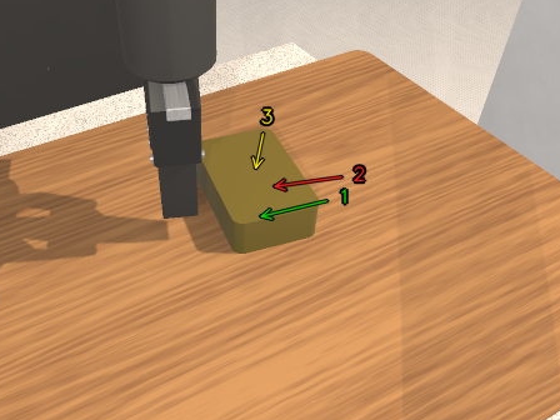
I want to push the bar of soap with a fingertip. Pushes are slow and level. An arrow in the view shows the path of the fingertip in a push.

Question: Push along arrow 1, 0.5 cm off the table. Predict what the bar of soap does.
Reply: It slides, and turns clockwise by about 35° (seen from above).

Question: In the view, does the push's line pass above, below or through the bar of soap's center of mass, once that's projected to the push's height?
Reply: Below it

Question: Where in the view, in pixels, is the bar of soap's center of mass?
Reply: (253, 187)
